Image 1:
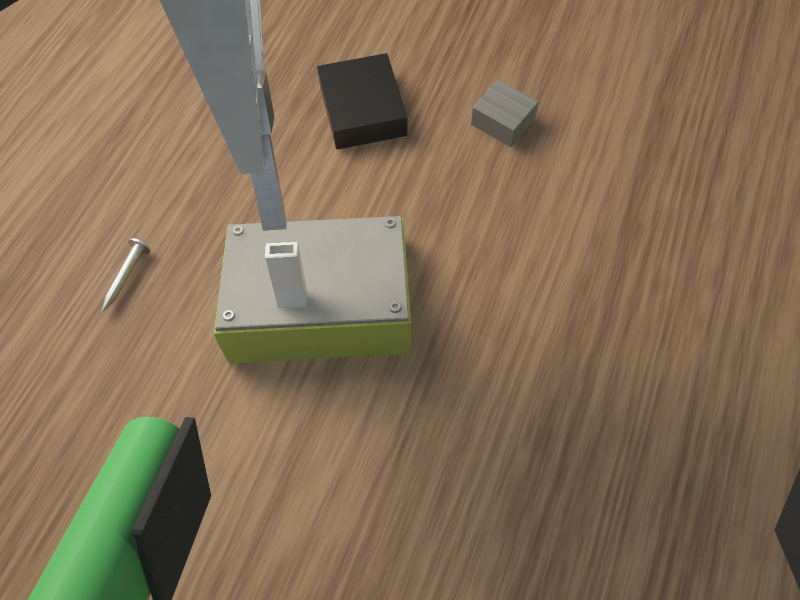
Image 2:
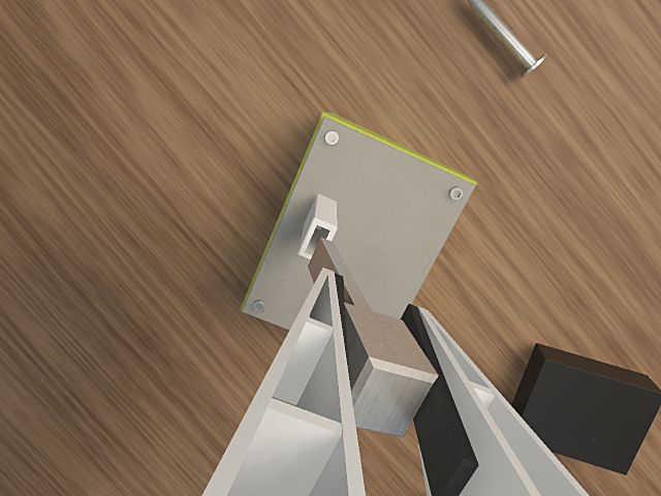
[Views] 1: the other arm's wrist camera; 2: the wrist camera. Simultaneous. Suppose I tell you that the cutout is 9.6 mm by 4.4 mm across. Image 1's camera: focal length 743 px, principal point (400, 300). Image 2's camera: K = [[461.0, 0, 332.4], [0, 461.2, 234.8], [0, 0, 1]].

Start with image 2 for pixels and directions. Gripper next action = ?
Swing the held peg's tail end 11.9 degrees left and 2.2 degrees closer to the camera, pivoting on its tip. Move the held peg 1.1 mm left. Then guide it straight in.
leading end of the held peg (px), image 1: (275, 228)
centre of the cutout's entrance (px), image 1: (281, 249)
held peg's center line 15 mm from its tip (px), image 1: (268, 195)
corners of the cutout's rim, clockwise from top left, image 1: (269, 245), (293, 244), (293, 252), (269, 254)
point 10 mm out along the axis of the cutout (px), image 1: (277, 232)
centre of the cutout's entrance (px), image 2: (317, 241)
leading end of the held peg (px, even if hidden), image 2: (320, 253)
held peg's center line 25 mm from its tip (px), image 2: (339, 295)
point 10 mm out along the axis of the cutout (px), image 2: (316, 252)
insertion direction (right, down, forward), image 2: [0.00, -0.30, 0.95]
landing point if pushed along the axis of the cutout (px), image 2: (321, 240)
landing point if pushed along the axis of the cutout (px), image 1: (279, 247)
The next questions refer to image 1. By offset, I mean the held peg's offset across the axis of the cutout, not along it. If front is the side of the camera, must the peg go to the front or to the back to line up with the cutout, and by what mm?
To the front, 1.0 mm.
